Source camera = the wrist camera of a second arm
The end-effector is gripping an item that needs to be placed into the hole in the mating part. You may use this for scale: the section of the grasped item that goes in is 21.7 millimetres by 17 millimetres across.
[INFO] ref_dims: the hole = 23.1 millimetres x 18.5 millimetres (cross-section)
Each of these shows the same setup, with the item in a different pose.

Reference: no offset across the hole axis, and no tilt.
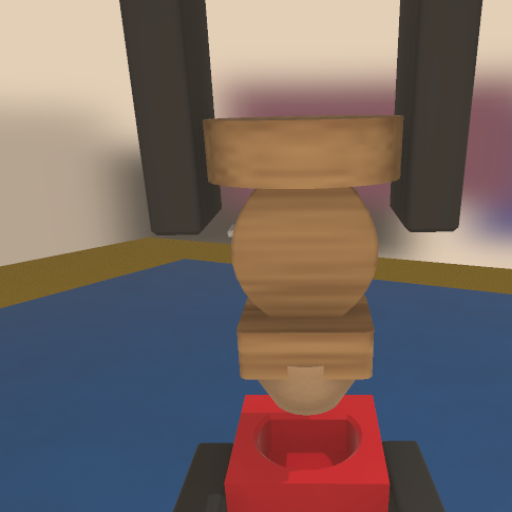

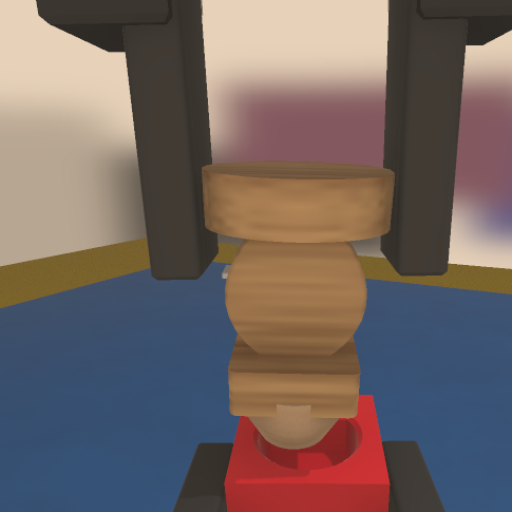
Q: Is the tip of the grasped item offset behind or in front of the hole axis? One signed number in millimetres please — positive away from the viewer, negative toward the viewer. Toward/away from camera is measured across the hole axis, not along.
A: 0
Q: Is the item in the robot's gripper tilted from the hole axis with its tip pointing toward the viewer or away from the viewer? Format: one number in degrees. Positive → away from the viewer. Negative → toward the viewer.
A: 0
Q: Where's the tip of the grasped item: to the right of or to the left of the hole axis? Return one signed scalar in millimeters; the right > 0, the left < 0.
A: -3
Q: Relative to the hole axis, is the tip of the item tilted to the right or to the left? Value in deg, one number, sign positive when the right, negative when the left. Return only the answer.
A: -2
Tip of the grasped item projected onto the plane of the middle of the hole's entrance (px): [293, 433]

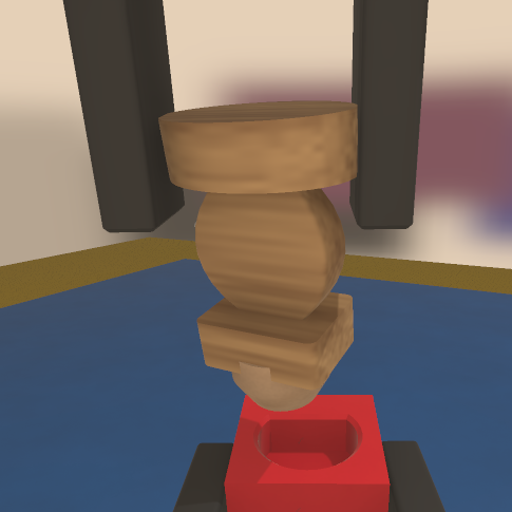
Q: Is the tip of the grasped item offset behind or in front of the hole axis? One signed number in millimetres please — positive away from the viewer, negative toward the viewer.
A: 0
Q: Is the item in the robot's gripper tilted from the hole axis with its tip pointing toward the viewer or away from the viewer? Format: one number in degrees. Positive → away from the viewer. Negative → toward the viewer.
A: 5
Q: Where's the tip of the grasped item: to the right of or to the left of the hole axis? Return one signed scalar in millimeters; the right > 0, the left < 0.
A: -5
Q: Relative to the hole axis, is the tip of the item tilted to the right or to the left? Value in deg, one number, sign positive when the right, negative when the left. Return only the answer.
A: 3
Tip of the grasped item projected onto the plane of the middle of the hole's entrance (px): [286, 433]

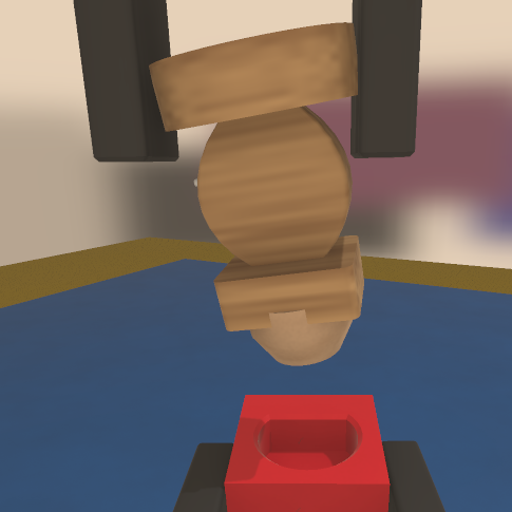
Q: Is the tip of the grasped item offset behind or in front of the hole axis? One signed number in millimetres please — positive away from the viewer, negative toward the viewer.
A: 0
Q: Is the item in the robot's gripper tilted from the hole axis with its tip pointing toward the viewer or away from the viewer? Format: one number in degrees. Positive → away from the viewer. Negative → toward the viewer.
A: 0
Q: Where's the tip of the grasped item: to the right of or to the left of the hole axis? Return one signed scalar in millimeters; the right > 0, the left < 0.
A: 0
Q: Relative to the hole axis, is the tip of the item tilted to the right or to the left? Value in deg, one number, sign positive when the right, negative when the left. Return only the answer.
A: 9
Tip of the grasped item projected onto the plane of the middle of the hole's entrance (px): [308, 433]

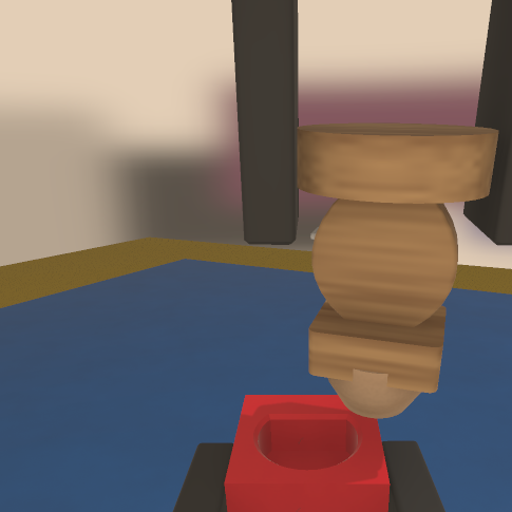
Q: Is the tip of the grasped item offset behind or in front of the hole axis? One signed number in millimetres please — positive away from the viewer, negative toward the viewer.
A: 3
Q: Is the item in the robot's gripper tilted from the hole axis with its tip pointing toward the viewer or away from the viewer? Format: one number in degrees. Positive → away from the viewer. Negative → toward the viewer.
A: 2
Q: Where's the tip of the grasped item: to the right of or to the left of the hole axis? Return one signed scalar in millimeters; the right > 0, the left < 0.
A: 15
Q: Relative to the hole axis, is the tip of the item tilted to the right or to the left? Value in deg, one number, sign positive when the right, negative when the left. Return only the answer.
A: -1
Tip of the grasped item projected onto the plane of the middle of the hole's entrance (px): [373, 427]

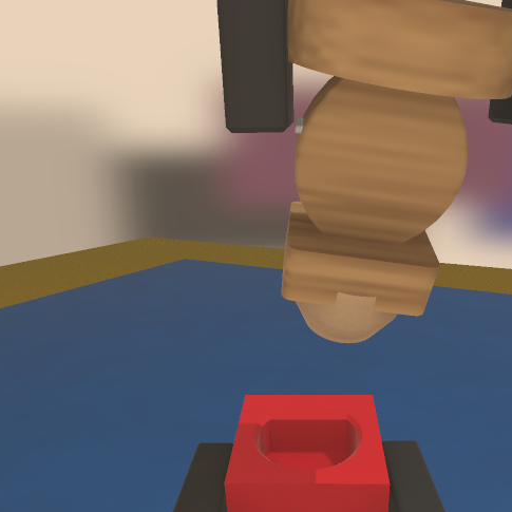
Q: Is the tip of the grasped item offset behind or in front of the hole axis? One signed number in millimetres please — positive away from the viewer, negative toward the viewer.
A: 0
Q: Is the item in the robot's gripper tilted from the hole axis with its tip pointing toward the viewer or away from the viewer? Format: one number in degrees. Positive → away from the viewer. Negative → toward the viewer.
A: 12
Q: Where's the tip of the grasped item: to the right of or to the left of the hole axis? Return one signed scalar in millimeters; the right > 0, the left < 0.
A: 7
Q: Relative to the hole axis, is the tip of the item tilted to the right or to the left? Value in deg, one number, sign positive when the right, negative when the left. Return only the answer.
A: -10
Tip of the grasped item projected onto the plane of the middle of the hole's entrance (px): [338, 434]

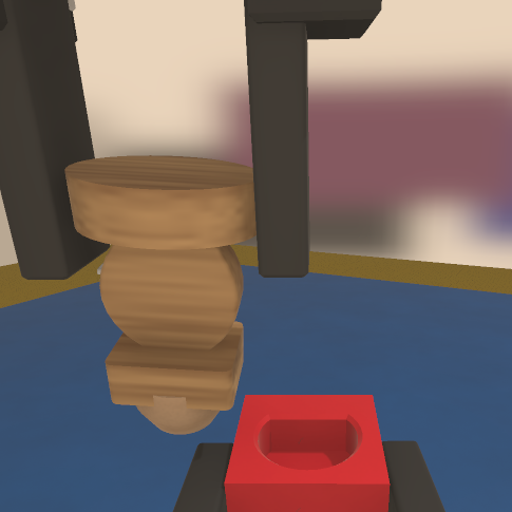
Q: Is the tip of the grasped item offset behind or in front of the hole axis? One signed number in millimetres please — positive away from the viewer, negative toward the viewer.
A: 10
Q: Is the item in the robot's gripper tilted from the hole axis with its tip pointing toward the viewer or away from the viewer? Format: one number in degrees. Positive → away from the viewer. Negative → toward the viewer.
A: 7
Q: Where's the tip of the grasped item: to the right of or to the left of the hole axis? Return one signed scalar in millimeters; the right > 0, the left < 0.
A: -28
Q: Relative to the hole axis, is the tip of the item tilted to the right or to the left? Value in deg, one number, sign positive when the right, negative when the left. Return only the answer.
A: -3
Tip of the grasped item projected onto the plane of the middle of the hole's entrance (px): [185, 419]

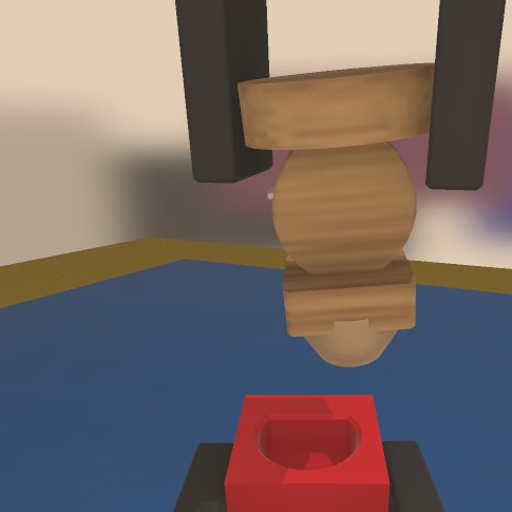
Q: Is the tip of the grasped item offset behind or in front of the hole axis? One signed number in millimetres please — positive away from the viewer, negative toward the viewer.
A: 9
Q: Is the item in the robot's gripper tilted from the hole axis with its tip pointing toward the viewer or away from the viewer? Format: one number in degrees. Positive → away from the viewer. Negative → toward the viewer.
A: 5
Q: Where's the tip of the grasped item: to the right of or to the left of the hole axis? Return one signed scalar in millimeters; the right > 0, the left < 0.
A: 10
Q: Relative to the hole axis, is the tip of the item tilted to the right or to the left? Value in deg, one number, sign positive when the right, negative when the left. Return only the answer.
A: 4
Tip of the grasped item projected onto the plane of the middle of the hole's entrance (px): [348, 412]
